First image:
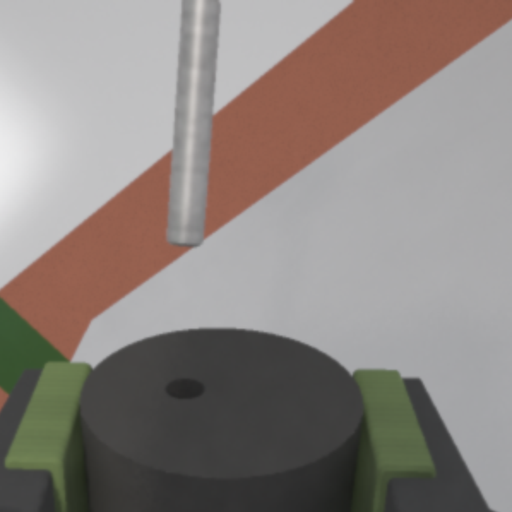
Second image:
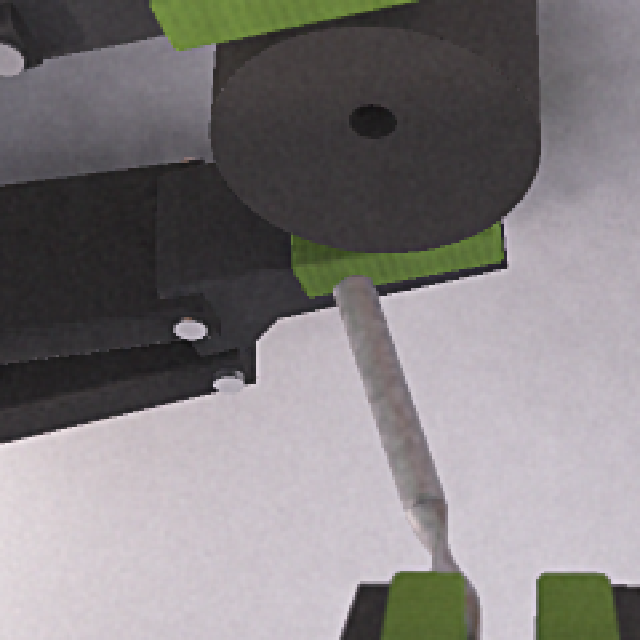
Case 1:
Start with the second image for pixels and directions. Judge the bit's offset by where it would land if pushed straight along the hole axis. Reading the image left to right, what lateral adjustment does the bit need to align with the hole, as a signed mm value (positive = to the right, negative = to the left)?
+1.9 mm
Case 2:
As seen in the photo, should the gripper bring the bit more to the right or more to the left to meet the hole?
It should bring it more to the right.
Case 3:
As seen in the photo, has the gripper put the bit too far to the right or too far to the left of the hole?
It has put it too far to the left.
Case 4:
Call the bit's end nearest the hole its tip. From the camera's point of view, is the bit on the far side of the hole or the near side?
The far side
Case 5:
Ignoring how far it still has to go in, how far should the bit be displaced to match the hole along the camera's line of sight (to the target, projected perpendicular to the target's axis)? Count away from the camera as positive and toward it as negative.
-0.7 mm
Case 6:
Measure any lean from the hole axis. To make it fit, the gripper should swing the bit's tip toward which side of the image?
Right
